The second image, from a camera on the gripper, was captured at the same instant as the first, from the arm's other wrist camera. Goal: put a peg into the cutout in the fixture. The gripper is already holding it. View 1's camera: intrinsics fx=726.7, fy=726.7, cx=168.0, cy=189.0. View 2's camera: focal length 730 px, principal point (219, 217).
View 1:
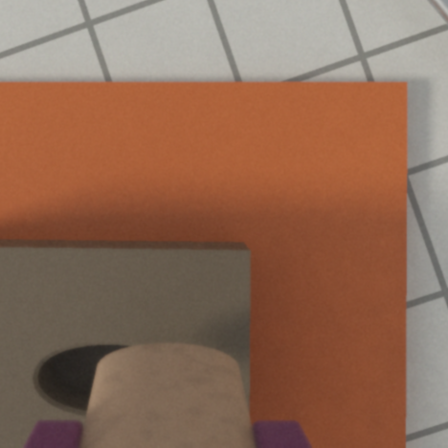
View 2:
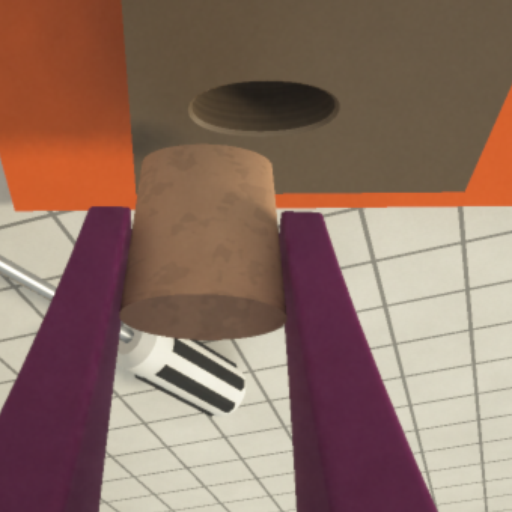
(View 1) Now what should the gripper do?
Tilt the peg's rear end 3 deg left and 12 deg up in the image, pivoting on its leading end. Move the peg 9.7 mm left and 3.9 mm down in the image. Then push it straight in.
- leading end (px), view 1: (167, 368)
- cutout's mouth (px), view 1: (110, 379)
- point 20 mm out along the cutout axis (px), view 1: (90, 417)
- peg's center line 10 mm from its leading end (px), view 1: (167, 401)
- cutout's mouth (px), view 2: (264, 109)
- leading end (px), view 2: (207, 165)
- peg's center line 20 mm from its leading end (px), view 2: (205, 245)
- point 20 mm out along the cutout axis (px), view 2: (275, 200)
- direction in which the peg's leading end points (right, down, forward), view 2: [0.00, -0.61, 0.79]
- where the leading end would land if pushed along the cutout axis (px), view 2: (205, 127)
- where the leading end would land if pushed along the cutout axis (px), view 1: (171, 355)
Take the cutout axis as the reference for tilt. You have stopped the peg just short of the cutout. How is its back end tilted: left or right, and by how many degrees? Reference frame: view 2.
Left, 2°
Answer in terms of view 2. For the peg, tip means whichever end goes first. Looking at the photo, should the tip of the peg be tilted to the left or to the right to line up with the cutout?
To the left.
